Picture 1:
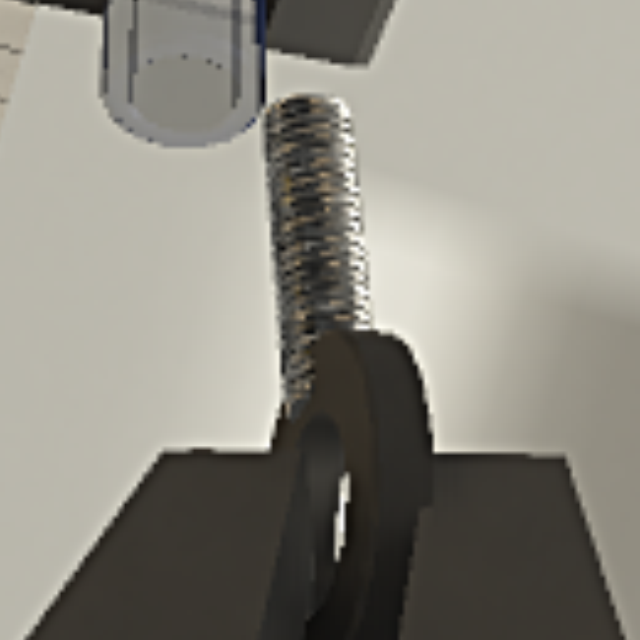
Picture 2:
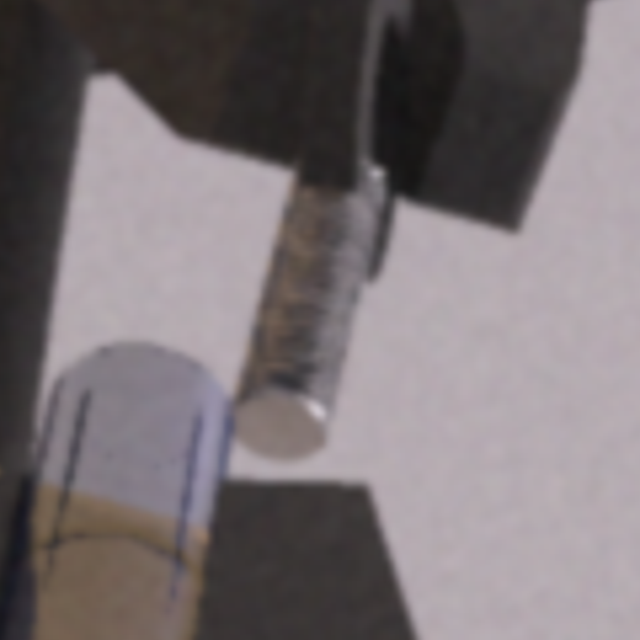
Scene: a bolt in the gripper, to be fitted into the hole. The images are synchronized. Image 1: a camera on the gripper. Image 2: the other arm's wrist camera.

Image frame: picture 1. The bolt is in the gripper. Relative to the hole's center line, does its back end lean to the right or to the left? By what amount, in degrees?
Right, 3.5 degrees

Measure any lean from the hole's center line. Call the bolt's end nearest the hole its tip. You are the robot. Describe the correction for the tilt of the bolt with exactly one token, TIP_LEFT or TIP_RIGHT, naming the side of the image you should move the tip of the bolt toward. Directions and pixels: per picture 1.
TIP_RIGHT

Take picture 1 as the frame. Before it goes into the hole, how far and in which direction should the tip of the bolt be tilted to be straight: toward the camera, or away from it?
10.1° away from the camera
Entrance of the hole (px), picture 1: [184, 96]
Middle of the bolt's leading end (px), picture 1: [306, 116]
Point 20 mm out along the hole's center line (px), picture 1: [179, 377]
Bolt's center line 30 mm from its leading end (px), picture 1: [350, 613]
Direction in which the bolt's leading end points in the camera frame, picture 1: [-0.15, -0.85, 0.50]
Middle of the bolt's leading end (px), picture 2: [277, 429]
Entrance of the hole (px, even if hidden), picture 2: [141, 414]
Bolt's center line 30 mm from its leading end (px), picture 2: [373, 42]
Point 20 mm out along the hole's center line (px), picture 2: [181, 188]
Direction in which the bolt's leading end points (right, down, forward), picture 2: [-0.09, 0.67, -0.73]
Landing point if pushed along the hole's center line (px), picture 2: [275, 448]
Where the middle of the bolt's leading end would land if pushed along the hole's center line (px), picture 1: [306, 96]
